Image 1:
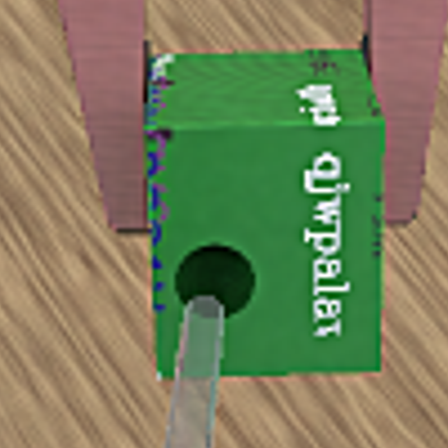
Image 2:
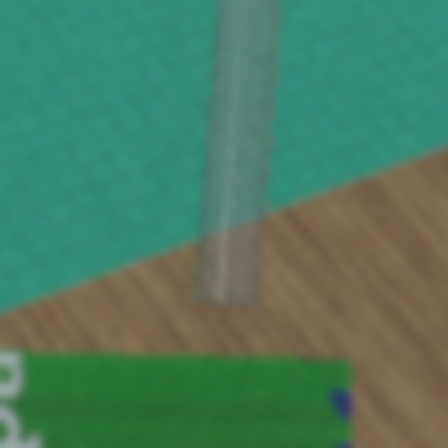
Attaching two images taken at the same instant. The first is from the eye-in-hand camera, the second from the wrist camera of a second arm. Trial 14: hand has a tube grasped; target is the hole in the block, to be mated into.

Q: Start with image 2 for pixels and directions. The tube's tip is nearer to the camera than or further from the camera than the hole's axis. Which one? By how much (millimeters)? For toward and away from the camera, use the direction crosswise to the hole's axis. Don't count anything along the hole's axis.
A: Further, 3 mm

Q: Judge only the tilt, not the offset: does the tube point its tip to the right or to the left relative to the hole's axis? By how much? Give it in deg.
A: Left, 3°

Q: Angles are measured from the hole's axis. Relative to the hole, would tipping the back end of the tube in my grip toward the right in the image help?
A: No
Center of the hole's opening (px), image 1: (215, 282)
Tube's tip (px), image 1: (204, 313)
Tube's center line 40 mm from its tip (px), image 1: (189, 435)
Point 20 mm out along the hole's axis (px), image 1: (216, 336)
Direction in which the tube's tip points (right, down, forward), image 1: [0.04, -0.42, 0.91]
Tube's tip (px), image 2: (225, 305)
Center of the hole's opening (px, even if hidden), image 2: (207, 361)
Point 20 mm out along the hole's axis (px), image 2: (212, 146)
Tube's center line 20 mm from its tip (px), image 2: (241, 98)
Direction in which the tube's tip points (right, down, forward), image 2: [-0.08, 0.97, -0.22]
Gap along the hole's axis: 5 mm
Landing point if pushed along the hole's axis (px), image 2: (224, 362)
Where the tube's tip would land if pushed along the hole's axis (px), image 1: (204, 299)
